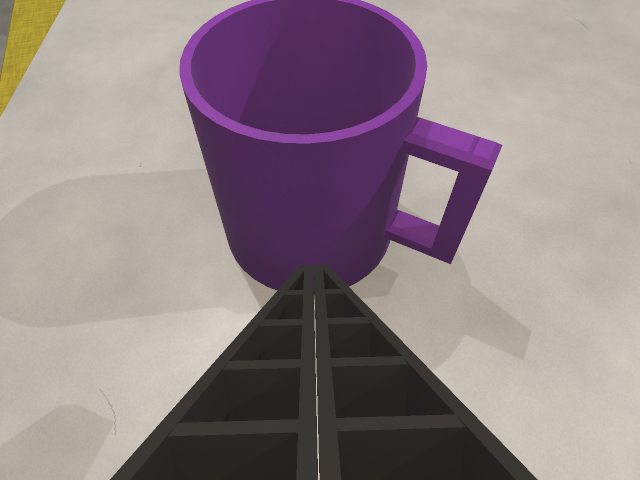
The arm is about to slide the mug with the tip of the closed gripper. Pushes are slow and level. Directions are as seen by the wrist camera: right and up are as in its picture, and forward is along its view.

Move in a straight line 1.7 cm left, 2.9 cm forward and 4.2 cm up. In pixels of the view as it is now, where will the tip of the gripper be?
[260, 148]

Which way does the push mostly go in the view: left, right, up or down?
up

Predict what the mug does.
It slides, and turns clockwise by about 15° (seen from above).

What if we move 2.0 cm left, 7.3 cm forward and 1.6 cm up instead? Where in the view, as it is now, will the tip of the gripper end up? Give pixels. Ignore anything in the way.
[268, 233]

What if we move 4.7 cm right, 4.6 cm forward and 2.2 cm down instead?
[447, 337]

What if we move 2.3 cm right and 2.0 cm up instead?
[405, 212]

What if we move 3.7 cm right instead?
[457, 290]
